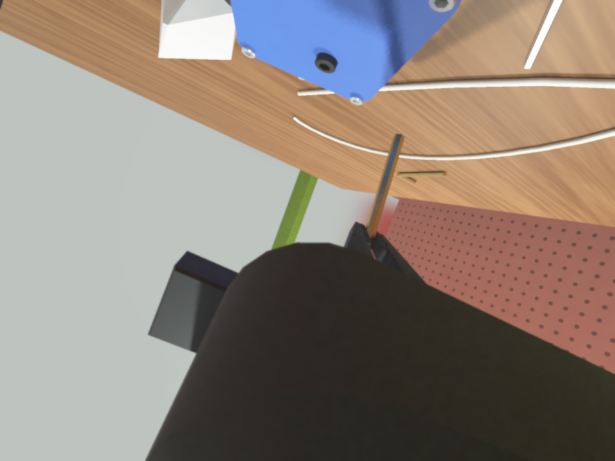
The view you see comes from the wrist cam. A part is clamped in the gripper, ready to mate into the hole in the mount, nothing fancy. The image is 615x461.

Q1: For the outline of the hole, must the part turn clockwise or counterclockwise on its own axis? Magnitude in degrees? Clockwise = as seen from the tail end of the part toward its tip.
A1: Can't tell exactly from this view: somewhere between 28° clockwise and 8° counterclockwise. I'd look again from closer, or from another side.
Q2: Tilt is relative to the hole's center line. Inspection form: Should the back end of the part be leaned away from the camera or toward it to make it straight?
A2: The back end should be leaned 10° away from the camera.
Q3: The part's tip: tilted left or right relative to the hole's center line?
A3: Left
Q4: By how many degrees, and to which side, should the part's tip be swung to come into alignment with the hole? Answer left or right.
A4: 2 degrees, right
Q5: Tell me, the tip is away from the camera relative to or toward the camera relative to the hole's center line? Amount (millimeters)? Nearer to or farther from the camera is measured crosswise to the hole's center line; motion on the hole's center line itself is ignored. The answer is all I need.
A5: Away, 15.7 mm
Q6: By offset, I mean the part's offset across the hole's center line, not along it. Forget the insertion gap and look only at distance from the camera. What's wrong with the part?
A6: Too far from the camera.
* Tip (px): (399, 135)
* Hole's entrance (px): (324, 67)
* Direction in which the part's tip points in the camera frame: [0.31, -0.94, 0.15]
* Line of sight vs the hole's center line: 64°
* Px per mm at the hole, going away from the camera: 1.3
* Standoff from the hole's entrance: 10.4 mm
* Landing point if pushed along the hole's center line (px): (407, 114)
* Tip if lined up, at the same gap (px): (315, 91)
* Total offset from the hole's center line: 43.8 mm
